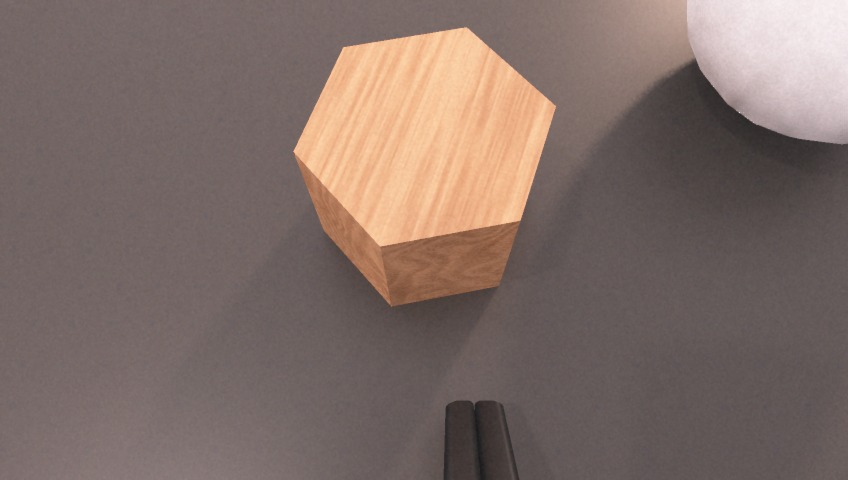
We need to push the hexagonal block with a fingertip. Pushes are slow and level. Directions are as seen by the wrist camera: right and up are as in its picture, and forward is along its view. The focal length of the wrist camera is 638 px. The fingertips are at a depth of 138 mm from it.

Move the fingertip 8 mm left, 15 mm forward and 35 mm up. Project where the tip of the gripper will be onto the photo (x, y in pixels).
[437, 245]

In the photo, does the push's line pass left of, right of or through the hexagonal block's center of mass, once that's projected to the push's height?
Through it

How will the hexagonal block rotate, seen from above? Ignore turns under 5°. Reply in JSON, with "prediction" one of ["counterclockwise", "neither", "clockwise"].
{"prediction": "neither"}
